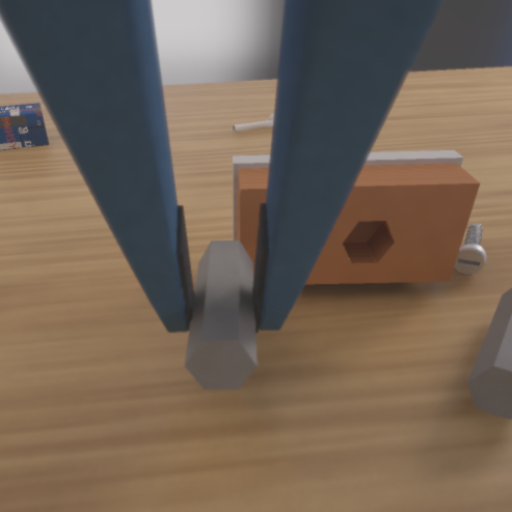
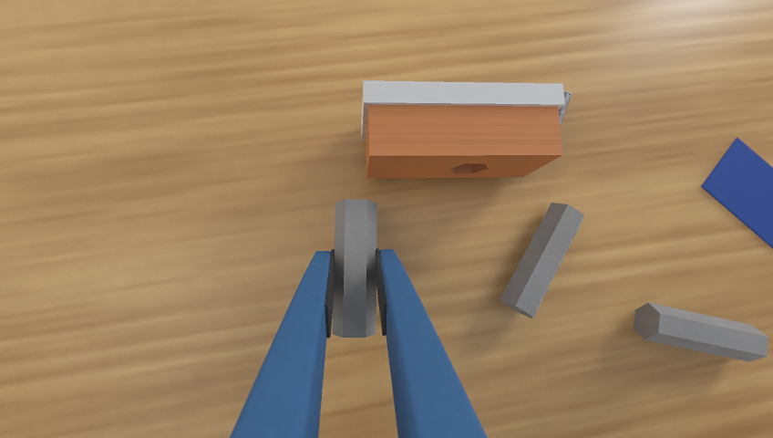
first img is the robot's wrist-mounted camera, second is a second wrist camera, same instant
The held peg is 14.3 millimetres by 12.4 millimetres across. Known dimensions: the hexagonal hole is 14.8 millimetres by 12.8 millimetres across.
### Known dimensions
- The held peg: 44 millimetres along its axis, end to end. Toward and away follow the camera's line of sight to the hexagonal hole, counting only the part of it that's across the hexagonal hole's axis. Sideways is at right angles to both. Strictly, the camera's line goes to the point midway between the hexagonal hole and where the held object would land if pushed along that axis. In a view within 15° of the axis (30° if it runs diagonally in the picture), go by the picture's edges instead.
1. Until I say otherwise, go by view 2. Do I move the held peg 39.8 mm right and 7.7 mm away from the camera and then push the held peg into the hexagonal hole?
Yes. It's already straight, so go ahead.

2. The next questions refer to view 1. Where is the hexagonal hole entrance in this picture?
(368, 242)

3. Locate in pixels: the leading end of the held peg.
(225, 262)

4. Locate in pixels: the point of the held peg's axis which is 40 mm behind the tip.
(221, 354)

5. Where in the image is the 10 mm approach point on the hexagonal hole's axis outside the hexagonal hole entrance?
(377, 259)

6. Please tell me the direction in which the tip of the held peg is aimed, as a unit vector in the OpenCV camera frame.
[0.04, -0.64, 0.77]

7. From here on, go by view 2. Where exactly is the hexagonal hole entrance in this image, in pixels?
(468, 169)

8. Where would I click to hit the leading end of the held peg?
(356, 202)

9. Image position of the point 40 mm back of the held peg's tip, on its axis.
(354, 322)

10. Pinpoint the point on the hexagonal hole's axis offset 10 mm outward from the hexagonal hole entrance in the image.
(470, 196)

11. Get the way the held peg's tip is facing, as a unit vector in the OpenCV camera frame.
[0.01, -0.99, 0.14]

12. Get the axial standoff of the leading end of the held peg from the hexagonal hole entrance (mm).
12.0 mm

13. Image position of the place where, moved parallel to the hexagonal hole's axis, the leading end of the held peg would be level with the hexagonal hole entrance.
(355, 168)

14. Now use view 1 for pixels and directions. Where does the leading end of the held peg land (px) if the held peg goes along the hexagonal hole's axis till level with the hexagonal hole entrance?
(225, 242)

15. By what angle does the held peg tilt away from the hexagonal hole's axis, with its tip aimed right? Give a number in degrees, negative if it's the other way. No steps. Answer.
+2

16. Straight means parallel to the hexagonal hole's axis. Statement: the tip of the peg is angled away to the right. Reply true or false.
true
